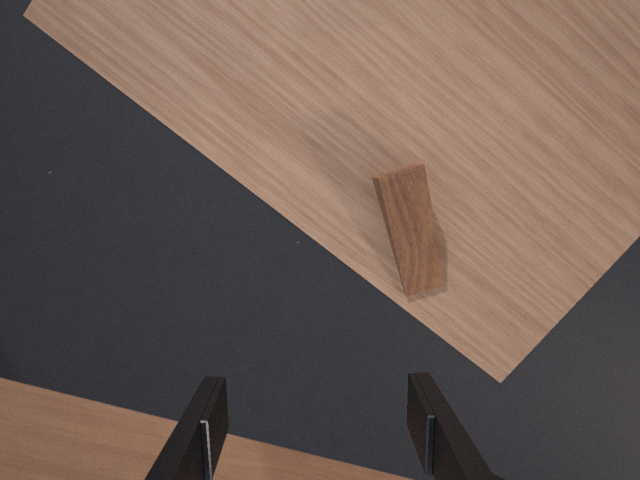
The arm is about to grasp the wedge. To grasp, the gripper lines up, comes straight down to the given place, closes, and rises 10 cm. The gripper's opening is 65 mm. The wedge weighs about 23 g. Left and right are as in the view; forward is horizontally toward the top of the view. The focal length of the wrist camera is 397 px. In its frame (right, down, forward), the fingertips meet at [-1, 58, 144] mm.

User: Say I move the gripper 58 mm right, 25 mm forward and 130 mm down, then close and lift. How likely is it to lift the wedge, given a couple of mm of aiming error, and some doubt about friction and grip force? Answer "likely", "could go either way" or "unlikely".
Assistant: could go either way

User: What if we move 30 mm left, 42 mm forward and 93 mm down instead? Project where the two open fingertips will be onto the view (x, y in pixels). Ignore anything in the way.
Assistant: [206, 240] and [320, 238]

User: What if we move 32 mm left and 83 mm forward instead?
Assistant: [117, 170] and [320, 167]

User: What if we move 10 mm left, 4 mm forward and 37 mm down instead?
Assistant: [222, 346] and [366, 343]

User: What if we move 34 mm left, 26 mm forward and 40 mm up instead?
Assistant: [52, 406] and [314, 401]

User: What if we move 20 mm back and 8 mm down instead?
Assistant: [234, 435] and [400, 431]
